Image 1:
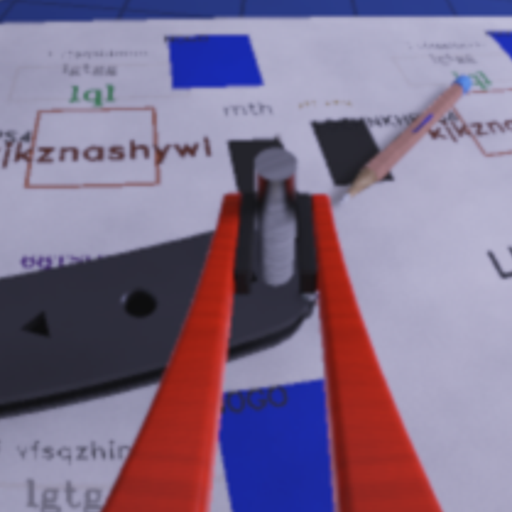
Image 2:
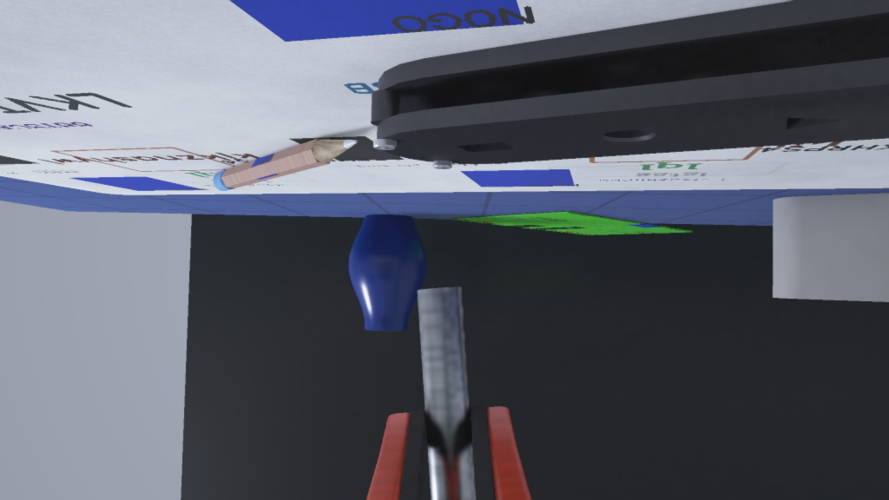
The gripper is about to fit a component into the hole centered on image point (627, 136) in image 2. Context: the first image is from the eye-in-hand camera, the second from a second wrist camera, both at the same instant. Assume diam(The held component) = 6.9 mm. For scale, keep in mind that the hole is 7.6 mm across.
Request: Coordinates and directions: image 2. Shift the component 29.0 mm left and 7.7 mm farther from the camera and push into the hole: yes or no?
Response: No. That move goes the wrong way. Swing the component's tail end 6 deg left and 3 deg farther from the camera, pivoting on its tip. Move the component 29.0 mm right and 7.7 mm farther from the camera. Then slide it straight in.
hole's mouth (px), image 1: x=139, y=302
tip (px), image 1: x=275, y=270
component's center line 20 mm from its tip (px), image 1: x=275, y=209
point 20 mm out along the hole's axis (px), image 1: x=132, y=253
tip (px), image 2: x=439, y=289
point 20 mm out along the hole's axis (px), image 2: x=626, y=260
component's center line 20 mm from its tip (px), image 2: x=448, y=421
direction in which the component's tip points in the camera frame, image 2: [-0.07, -0.99, 0.11]
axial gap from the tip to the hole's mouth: 25.2 mm
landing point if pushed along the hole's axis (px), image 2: x=443, y=127
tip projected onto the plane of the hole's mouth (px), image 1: x=264, y=331
